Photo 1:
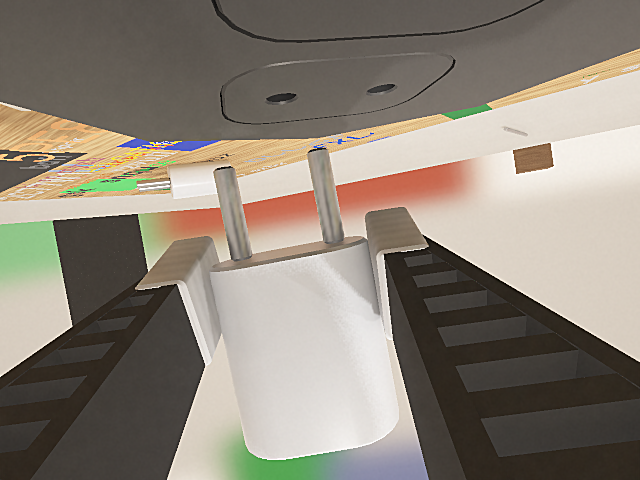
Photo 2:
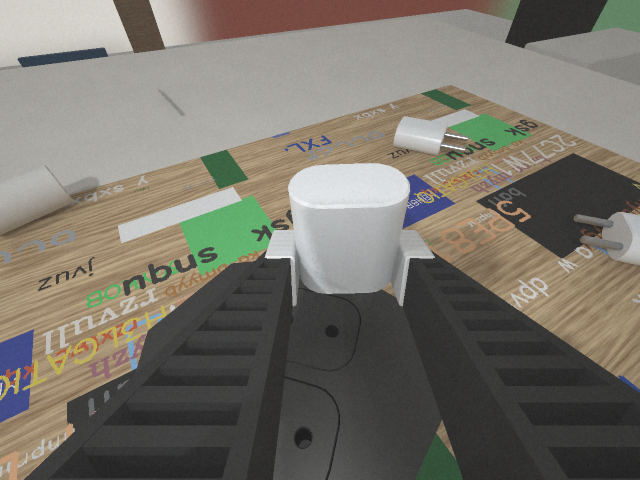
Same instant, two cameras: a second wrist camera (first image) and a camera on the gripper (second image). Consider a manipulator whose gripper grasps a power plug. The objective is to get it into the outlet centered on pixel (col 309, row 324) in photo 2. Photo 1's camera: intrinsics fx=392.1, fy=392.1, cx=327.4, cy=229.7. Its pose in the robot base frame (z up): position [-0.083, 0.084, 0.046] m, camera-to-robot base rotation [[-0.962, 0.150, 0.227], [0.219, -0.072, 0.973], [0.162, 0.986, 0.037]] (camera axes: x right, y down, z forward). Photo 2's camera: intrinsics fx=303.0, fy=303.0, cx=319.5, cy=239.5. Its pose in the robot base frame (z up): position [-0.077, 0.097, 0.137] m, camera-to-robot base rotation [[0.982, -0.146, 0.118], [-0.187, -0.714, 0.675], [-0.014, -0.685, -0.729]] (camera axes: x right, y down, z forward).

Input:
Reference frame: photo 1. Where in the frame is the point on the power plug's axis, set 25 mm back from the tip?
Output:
(294, 281)
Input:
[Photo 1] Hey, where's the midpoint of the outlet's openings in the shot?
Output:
(332, 94)
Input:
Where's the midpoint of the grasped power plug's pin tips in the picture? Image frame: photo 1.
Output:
(270, 158)
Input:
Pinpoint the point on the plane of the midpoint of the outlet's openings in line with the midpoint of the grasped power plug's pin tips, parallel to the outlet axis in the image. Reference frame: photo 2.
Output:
(343, 312)
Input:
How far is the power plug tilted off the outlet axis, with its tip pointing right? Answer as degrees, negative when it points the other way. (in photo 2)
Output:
1
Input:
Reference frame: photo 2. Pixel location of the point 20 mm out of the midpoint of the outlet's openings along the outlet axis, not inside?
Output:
(306, 297)
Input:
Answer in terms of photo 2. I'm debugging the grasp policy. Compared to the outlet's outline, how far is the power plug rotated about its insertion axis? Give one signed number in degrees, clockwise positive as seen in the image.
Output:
-16°
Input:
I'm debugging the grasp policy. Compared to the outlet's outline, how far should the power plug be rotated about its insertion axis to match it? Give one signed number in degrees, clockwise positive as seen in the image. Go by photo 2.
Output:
16°
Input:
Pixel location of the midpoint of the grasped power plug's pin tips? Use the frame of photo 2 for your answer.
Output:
(344, 301)
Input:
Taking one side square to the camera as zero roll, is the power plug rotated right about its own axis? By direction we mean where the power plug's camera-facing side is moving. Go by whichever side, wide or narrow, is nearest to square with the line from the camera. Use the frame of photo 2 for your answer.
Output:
Yes
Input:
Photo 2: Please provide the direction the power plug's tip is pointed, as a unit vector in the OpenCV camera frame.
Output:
[0.04, 0.70, 0.71]
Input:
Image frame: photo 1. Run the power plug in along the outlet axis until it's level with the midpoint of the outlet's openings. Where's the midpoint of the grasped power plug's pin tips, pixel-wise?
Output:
(262, 115)
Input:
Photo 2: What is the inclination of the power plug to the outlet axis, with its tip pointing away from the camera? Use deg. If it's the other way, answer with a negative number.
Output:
-1
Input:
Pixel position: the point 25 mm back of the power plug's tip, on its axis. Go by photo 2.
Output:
(345, 259)
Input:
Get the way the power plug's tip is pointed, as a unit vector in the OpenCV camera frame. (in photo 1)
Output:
[-0.19, -0.98, -0.06]
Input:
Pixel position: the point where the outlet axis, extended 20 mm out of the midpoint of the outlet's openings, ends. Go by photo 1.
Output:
(350, 203)
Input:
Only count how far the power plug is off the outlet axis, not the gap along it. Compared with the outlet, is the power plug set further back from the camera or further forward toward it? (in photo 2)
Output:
Further back
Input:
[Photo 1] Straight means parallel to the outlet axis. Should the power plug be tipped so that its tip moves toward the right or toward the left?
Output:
Its tip should move toward the right.
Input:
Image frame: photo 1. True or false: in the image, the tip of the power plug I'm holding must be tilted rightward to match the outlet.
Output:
True
